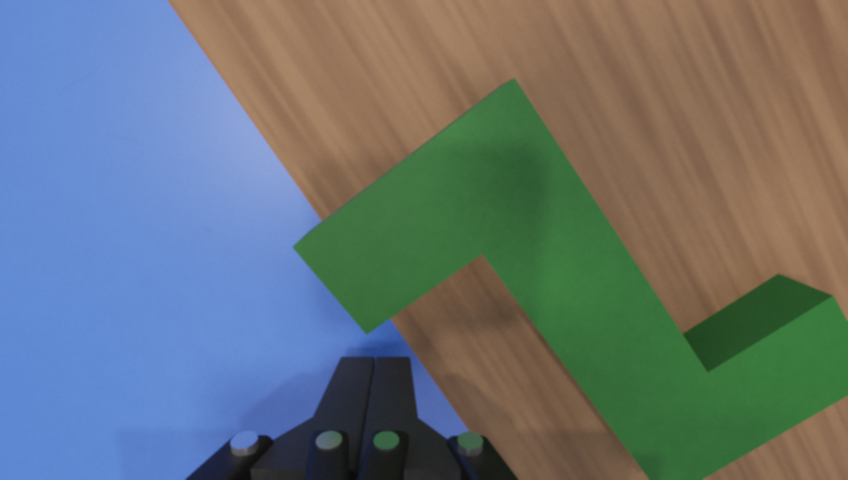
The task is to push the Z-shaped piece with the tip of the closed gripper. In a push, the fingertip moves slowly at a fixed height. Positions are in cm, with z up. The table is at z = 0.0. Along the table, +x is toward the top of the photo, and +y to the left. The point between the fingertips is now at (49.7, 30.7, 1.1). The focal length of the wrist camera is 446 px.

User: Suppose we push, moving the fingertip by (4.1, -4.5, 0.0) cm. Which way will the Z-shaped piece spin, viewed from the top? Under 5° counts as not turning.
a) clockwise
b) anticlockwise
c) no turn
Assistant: a

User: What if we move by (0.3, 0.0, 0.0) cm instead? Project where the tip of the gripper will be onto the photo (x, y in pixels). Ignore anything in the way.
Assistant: (375, 379)
